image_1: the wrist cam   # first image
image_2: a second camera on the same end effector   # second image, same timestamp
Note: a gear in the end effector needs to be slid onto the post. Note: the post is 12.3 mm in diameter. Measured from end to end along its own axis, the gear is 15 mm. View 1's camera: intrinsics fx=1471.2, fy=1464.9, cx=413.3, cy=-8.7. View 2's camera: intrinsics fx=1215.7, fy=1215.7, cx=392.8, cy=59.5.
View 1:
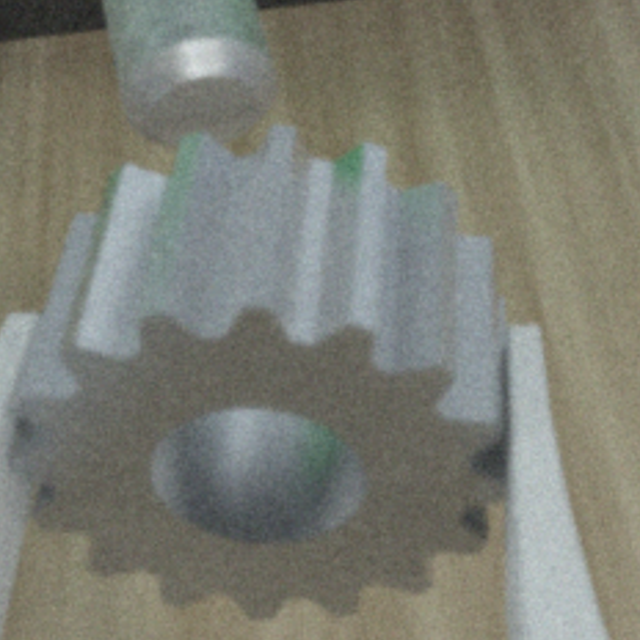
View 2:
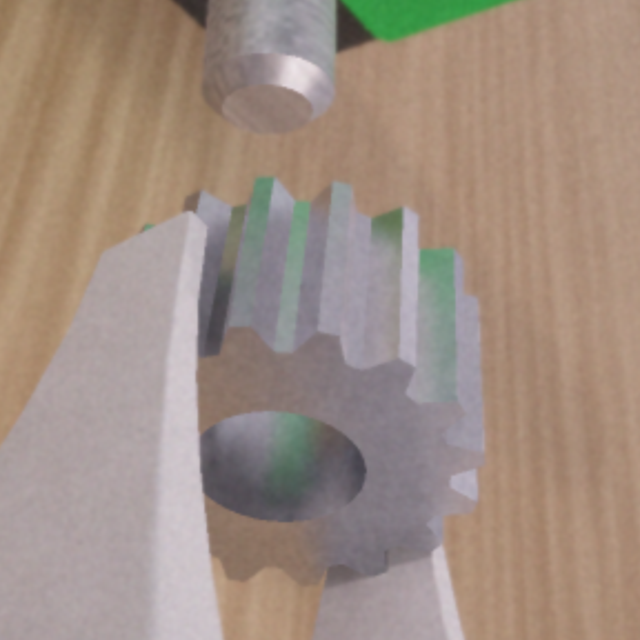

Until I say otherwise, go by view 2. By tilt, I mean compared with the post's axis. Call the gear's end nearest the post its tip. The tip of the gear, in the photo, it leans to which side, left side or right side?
right
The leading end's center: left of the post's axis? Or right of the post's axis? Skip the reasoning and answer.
right
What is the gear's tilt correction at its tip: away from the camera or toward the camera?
The tip needs 18° toward the camera.
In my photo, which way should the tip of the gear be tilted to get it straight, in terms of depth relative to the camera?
Toward the camera
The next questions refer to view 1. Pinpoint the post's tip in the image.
(205, 113)
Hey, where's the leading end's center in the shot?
(283, 293)
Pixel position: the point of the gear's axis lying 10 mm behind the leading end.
(267, 411)
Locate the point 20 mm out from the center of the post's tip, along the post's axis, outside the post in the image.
(256, 319)
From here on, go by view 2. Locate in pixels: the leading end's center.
(296, 314)
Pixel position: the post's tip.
(267, 110)
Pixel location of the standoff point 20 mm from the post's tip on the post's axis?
(259, 312)
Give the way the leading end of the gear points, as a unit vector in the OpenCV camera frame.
[0.03, -0.58, 0.82]
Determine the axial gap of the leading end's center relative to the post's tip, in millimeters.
20.0
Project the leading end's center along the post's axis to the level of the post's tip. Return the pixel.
(301, 112)
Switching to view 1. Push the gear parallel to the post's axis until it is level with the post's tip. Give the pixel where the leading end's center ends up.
(229, 87)
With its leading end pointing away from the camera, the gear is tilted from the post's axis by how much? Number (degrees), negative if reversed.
9
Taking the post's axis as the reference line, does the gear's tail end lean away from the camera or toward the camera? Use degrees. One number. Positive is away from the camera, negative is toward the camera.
-9
